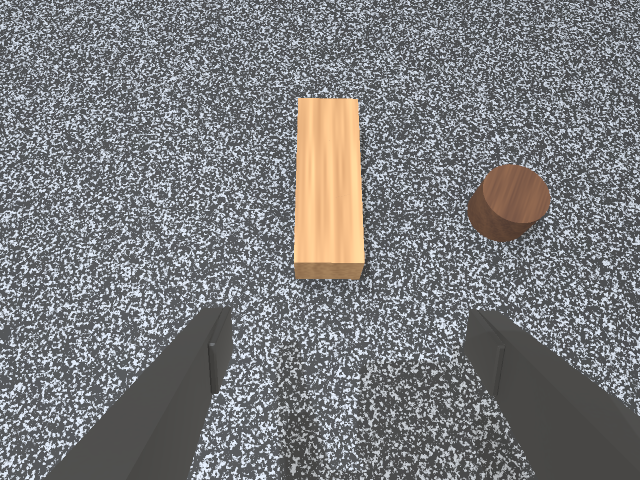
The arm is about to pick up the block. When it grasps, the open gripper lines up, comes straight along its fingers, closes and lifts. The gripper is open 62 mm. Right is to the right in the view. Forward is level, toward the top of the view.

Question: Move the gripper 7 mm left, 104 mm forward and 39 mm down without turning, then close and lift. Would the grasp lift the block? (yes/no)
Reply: no

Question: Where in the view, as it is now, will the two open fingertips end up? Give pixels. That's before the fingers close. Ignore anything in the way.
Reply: (248, 109) and (389, 111)

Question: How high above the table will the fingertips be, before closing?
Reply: 28 mm

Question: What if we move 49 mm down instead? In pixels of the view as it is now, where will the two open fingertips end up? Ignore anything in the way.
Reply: (254, 355) and (422, 356)

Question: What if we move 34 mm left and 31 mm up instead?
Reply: (35, 296) and (348, 299)

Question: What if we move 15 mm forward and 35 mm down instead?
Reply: (252, 306) and (427, 307)

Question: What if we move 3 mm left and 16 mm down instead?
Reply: (232, 339) and (439, 341)

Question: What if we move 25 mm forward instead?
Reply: (239, 242) and (454, 245)
